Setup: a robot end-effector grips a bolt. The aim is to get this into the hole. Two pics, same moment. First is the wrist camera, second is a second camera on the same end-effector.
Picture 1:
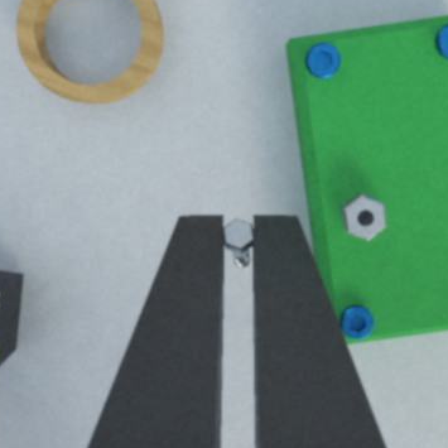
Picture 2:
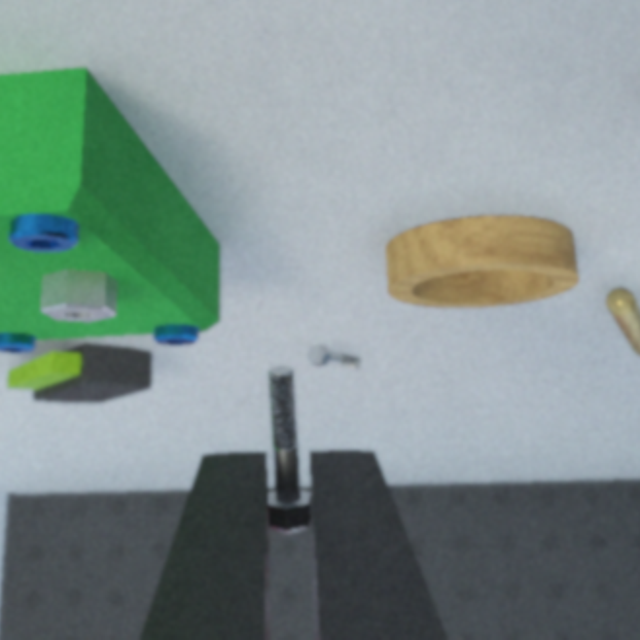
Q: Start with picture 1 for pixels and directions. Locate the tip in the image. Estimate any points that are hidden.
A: [242, 260]

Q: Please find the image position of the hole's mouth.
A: [365, 218]

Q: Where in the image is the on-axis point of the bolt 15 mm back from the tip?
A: [239, 238]

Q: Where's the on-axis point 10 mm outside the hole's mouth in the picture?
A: [376, 226]

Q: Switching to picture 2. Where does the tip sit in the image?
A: [280, 369]

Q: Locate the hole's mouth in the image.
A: [78, 314]

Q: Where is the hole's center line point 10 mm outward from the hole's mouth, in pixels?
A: [74, 400]

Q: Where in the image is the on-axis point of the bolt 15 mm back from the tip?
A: [288, 501]

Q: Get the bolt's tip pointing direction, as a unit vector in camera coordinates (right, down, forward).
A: [-0.06, -0.99, -0.10]

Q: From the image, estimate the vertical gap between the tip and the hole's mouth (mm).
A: 8.0 mm

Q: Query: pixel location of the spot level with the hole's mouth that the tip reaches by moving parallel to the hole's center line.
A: [279, 297]

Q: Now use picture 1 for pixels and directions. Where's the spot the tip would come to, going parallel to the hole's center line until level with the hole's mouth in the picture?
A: [242, 252]

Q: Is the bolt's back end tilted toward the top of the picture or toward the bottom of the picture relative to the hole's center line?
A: Up

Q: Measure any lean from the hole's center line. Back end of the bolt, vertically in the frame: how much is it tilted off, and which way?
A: 26°, up

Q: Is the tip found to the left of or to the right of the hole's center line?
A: Left

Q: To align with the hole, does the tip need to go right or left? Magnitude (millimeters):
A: Right, 23.8 mm

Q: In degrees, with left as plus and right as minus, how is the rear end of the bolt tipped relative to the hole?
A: +2°

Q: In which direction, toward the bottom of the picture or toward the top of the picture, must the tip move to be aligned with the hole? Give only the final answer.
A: Up

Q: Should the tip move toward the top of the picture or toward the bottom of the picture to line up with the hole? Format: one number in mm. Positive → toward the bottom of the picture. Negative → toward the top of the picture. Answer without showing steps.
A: -6.6

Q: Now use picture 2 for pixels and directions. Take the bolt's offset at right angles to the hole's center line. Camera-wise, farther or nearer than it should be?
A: Nearer
